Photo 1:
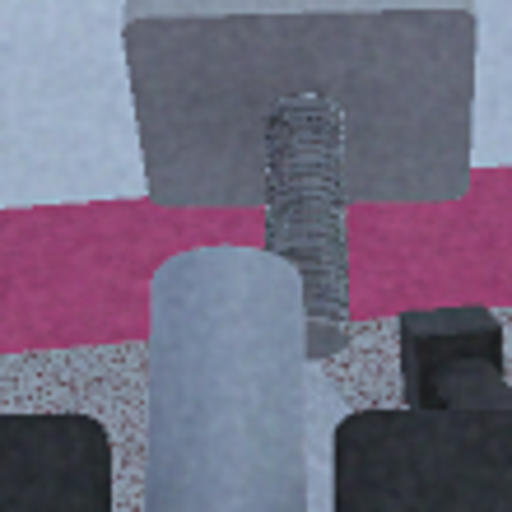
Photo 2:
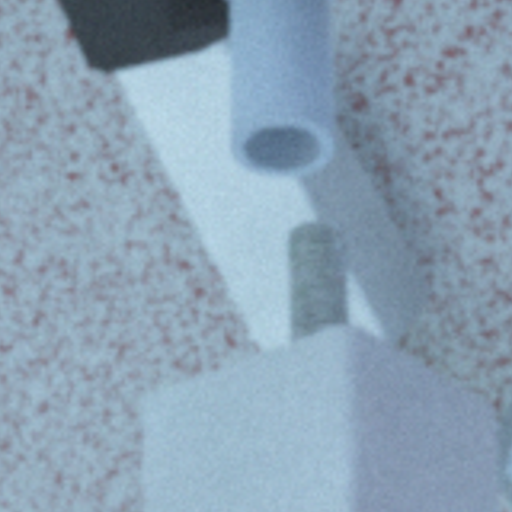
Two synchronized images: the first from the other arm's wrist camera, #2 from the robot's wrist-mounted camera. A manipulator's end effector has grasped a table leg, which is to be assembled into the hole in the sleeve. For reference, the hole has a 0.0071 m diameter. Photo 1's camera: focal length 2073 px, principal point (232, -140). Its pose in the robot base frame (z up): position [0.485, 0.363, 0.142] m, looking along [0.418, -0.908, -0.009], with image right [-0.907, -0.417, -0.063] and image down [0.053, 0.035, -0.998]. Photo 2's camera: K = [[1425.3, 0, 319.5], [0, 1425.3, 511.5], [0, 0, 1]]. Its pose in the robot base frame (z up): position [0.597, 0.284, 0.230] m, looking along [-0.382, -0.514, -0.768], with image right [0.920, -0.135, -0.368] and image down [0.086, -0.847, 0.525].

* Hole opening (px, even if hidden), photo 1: (227, 284)
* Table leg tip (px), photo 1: (308, 341)
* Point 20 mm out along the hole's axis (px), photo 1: (230, 29)
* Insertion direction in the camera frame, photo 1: [-0.01, 0.75, -0.66]
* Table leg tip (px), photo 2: (317, 234)
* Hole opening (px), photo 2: (282, 148)
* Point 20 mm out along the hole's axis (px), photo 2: (285, 346)
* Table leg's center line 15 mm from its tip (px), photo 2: (320, 372)
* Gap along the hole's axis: 2.0 mm
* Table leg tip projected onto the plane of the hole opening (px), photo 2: (317, 217)
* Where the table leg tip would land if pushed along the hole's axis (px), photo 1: (308, 367)
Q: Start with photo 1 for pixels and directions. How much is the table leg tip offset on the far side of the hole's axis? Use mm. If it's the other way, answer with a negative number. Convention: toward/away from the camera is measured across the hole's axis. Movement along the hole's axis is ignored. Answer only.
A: 11.1
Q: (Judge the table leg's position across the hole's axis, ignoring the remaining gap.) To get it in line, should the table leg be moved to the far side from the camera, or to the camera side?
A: To the camera side, 11.1 mm.
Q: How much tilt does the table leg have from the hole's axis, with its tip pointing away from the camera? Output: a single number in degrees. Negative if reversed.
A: 0
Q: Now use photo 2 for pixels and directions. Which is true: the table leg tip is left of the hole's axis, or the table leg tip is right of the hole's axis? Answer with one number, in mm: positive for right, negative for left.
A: 3.1
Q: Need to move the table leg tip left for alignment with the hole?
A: Yes
